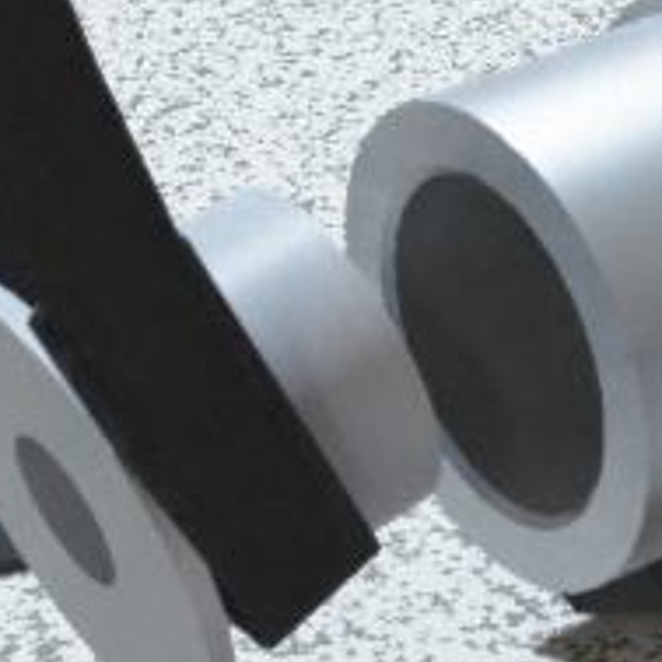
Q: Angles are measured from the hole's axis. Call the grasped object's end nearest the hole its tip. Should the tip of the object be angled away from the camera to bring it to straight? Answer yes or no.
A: yes

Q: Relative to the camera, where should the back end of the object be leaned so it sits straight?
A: Toward the camera

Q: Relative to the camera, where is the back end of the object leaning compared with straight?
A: Away from the camera

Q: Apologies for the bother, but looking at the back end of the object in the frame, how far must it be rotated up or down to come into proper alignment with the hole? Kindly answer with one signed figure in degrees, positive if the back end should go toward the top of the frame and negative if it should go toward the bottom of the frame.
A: +10°

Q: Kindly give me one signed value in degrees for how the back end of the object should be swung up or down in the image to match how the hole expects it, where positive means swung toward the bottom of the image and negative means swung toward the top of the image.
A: -10°

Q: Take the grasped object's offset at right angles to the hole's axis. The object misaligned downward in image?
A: No

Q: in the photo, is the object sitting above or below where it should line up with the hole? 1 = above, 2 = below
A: 1

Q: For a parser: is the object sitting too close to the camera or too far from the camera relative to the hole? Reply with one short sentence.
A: It is too far from the camera.
